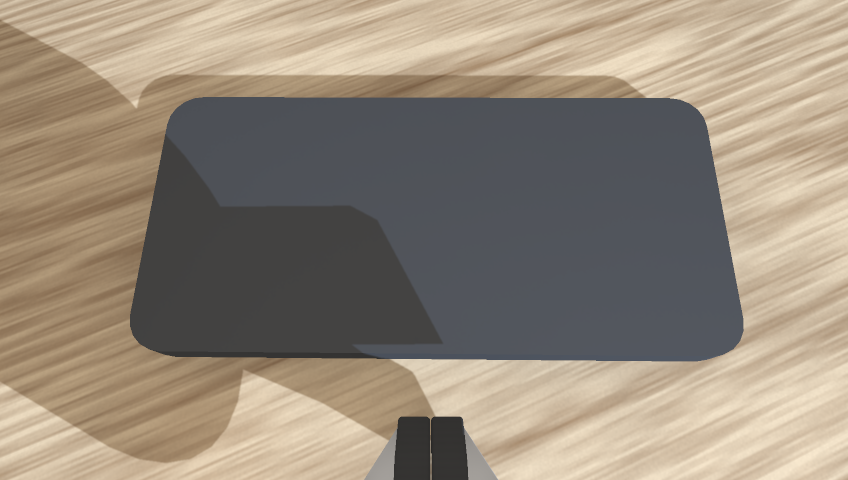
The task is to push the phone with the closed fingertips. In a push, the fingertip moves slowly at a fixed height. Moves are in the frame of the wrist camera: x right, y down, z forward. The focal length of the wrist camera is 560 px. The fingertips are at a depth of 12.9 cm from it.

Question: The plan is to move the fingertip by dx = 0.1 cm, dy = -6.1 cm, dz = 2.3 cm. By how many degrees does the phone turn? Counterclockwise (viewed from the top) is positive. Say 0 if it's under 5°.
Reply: 0
